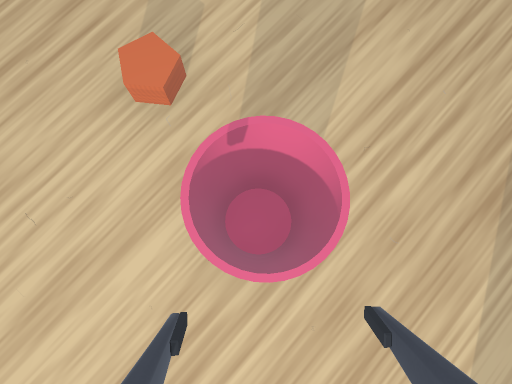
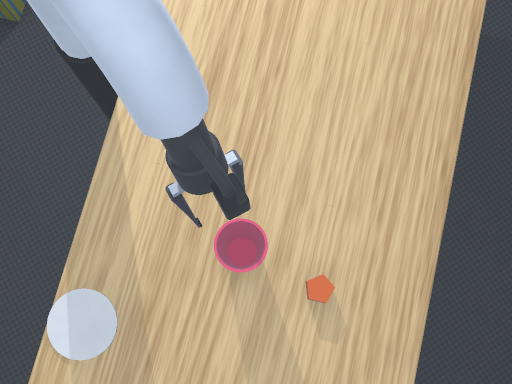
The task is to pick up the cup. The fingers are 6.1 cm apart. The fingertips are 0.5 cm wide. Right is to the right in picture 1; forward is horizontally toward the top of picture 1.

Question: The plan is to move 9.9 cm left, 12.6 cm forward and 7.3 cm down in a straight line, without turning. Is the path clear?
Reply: No.
